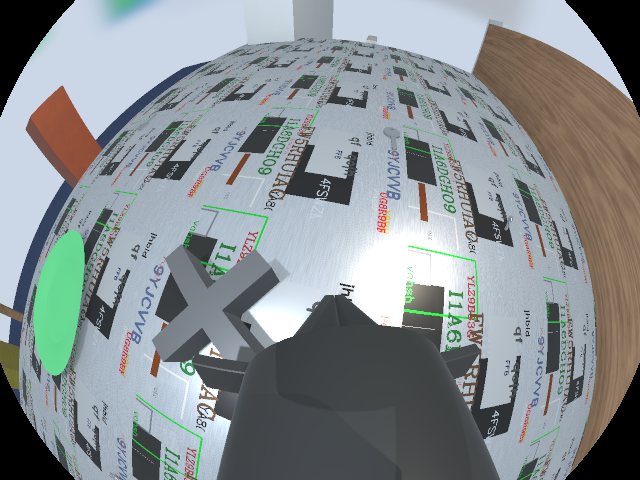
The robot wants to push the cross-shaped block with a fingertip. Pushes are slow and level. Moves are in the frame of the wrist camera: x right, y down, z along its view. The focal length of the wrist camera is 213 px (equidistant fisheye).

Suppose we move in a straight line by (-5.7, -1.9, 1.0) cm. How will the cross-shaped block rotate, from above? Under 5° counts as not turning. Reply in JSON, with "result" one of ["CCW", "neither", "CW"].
{"result": "CCW"}
